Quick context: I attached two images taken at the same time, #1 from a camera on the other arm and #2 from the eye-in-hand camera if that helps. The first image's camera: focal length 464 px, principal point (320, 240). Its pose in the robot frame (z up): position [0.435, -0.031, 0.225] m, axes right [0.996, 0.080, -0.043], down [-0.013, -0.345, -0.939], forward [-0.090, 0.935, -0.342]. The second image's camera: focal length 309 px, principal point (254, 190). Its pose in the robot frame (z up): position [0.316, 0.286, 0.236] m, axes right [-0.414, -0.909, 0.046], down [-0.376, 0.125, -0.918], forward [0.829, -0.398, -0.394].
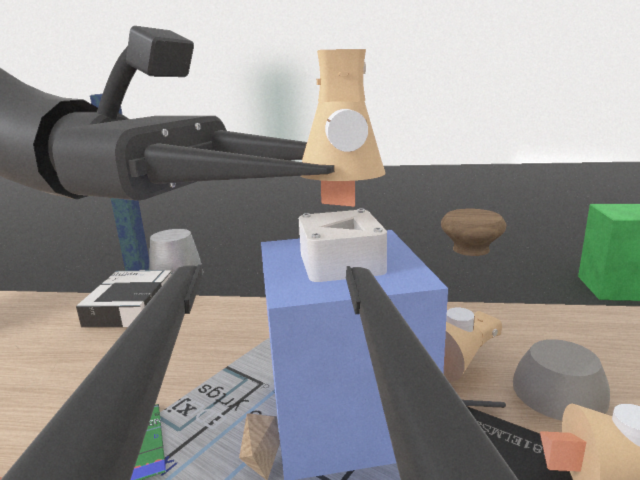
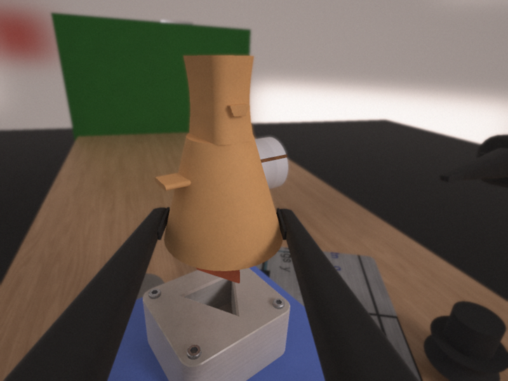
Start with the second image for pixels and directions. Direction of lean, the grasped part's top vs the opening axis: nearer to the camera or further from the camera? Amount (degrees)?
Further, 0.6°
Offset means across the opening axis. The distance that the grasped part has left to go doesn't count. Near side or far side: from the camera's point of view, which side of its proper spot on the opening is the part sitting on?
Near side
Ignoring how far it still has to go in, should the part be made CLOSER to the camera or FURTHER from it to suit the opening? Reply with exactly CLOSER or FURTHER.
FURTHER
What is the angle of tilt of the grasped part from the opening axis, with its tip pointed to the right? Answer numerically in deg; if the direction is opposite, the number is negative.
2.2
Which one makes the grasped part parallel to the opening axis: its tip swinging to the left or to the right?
Left
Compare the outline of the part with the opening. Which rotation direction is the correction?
Counterclockwise
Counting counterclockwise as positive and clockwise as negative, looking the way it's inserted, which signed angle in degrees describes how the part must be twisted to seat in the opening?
3.5°
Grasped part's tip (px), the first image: (341, 202)
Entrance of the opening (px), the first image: (346, 224)
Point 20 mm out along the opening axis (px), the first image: (345, 193)
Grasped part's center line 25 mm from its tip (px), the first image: (341, 162)
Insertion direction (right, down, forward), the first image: [0.04, 0.94, 0.34]
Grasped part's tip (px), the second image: (224, 268)
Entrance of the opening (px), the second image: (217, 293)
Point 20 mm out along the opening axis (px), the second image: (217, 257)
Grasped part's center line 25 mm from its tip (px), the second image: (223, 219)
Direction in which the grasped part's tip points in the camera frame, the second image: [-0.01, 0.92, 0.39]
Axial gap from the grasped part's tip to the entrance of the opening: 15 mm
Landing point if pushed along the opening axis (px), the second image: (224, 294)
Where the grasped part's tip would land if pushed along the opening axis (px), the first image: (342, 225)
